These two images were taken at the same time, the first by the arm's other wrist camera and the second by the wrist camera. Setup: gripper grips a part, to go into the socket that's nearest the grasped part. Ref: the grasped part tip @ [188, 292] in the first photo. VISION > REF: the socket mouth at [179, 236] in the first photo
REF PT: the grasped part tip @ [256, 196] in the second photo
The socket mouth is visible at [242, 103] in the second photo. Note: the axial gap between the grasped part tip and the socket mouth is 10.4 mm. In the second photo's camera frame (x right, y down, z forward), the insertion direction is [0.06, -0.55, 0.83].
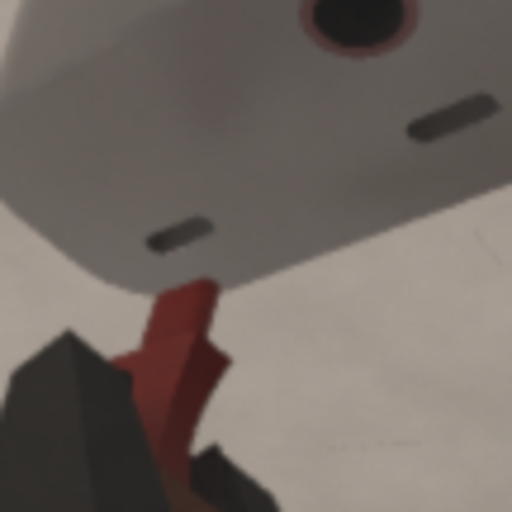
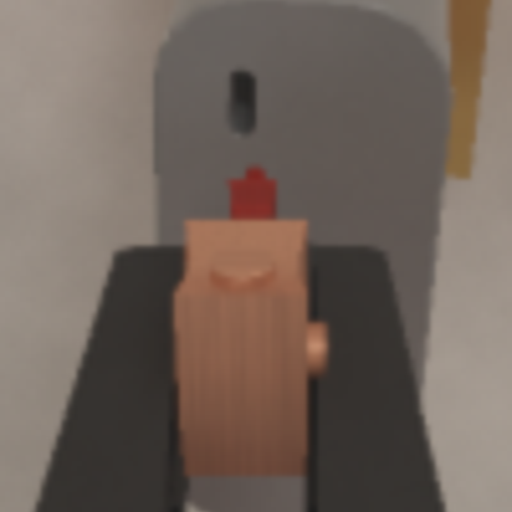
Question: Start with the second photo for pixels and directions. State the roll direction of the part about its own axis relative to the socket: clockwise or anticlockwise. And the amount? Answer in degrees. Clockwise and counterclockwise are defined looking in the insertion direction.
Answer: 2° anticlockwise
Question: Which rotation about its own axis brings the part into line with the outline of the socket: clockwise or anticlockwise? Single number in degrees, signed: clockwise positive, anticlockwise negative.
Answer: 2
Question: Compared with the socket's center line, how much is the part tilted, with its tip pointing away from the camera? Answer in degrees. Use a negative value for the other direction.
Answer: 5
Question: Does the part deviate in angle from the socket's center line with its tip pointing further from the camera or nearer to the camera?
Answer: further
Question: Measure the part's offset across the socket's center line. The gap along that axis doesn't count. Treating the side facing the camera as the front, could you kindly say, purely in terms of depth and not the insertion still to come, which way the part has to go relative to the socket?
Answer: Toward the front
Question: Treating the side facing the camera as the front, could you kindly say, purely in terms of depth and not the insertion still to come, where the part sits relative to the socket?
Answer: Behind it
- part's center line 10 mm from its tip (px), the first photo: [159, 386]
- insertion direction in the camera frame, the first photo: [0.21, -0.79, 0.57]
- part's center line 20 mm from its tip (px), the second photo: [249, 295]
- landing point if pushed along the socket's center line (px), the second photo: [264, 146]
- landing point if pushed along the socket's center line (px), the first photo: [204, 202]
